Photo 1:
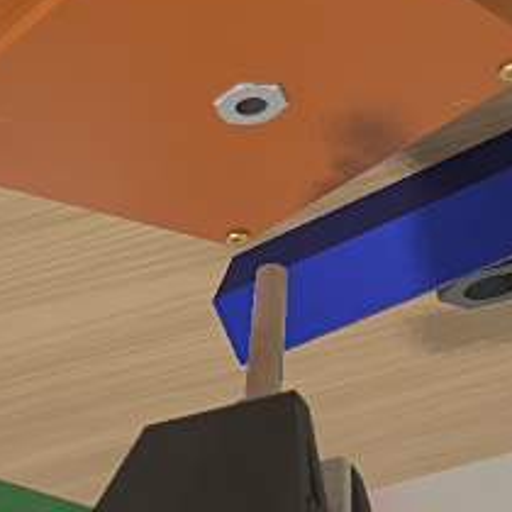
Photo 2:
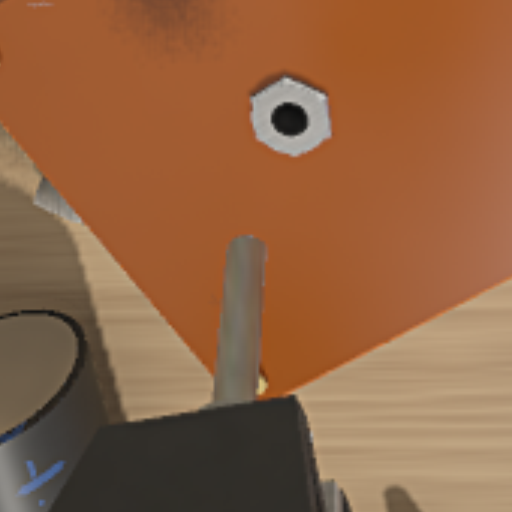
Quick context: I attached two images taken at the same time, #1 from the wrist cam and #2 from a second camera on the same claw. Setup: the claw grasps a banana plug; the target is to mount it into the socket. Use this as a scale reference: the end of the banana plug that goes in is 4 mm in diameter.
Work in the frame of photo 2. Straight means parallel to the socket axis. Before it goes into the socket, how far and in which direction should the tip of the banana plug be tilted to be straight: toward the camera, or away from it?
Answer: 14° away from the camera

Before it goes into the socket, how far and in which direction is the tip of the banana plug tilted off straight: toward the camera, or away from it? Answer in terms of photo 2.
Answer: 14° toward the camera

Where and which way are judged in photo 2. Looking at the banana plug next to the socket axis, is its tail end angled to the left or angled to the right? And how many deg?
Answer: right, 11°

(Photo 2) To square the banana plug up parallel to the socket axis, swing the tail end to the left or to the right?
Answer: left

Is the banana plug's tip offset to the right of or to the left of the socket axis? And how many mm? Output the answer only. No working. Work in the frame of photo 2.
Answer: left, 0.5 mm

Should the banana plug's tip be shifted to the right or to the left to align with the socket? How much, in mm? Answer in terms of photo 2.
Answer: right, 0.5 mm

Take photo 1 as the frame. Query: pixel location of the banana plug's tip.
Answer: [272, 269]

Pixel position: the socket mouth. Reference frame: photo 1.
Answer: [251, 106]

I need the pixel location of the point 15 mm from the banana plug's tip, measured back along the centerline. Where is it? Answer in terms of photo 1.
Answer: [263, 387]

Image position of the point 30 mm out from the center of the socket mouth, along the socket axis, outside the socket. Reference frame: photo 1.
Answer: [273, 319]

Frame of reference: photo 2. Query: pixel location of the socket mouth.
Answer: [289, 119]

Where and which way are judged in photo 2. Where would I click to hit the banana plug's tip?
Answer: [247, 243]

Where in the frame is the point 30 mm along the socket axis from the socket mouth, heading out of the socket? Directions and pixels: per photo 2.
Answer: [239, 286]

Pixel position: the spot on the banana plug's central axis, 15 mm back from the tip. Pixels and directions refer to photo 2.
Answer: [235, 388]

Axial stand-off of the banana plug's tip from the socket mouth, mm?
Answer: 24.0 mm

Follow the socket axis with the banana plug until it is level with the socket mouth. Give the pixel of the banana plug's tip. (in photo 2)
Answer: [286, 117]

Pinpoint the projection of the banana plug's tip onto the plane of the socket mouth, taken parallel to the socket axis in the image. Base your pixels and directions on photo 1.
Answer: [254, 106]
